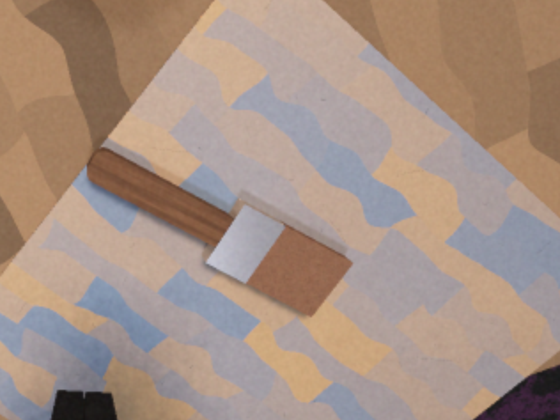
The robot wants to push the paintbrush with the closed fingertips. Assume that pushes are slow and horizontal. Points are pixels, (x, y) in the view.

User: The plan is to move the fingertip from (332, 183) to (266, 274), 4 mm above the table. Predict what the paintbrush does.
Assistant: It slides, and turns clockwise by about 25° (seen from above).
